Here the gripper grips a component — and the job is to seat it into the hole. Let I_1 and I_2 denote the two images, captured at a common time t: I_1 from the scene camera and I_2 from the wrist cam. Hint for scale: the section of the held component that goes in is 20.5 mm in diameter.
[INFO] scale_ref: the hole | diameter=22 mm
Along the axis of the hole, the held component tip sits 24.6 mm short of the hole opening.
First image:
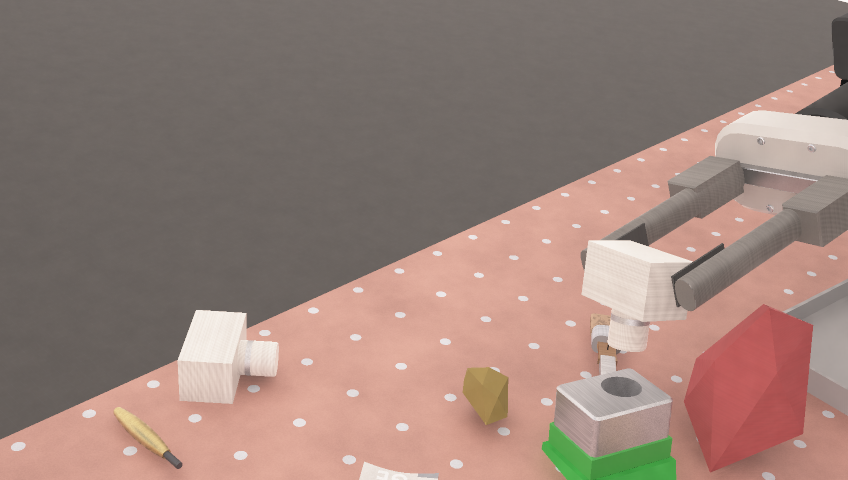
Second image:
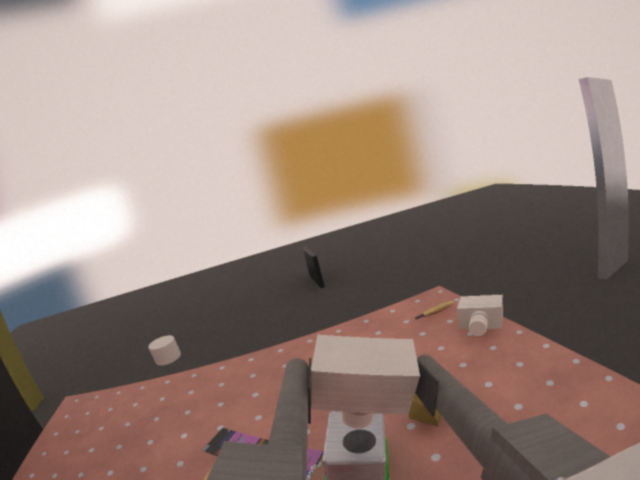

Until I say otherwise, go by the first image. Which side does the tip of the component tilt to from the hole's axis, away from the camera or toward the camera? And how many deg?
10.9 deg toward

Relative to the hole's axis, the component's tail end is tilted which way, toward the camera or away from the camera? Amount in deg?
10.9 deg away
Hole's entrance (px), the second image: (359, 441)
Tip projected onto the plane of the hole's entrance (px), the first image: (622, 386)
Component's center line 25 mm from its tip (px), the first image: (632, 300)
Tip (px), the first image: (626, 346)
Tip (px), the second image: (357, 416)
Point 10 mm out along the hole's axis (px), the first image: (623, 370)
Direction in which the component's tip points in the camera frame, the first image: [-0.09, 0.98, 0.19]

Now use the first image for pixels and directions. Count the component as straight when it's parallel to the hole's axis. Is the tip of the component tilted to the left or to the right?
The tip is tilted to the left.

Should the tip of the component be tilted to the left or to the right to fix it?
The tip should be tilted to the right.
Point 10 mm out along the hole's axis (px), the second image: (358, 431)
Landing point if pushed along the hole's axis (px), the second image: (358, 441)
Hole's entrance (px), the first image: (621, 386)
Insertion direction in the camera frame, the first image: [-0.02, 0.93, 0.36]
